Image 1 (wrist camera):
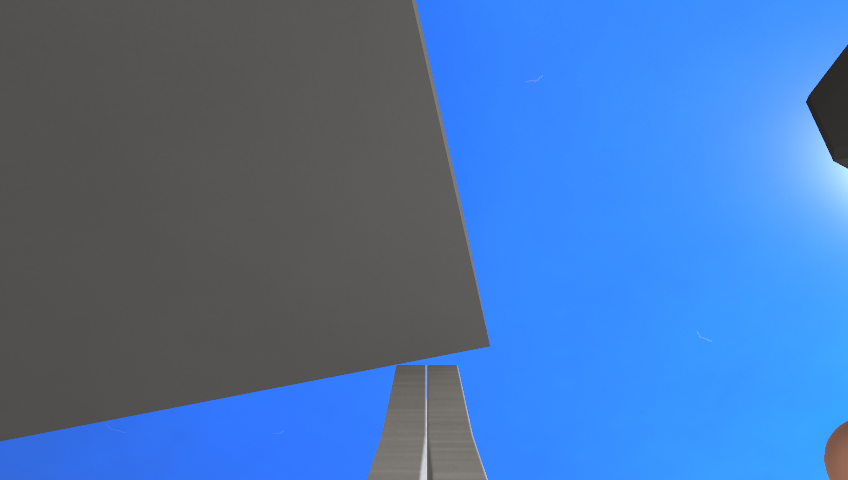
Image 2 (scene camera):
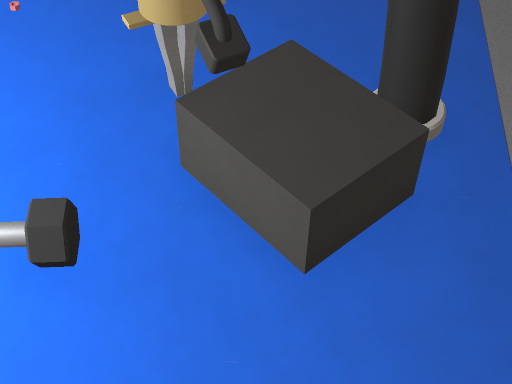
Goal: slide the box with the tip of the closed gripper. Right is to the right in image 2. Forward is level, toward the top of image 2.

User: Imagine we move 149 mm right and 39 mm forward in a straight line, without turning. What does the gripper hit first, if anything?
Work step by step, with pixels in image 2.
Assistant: Path of the gripper's tip: [180, 88] to [322, 67]
Height above the table: 85 mm to 85 mm
After 15 mm, a finger hits the box at [206, 83].
Answer: The box
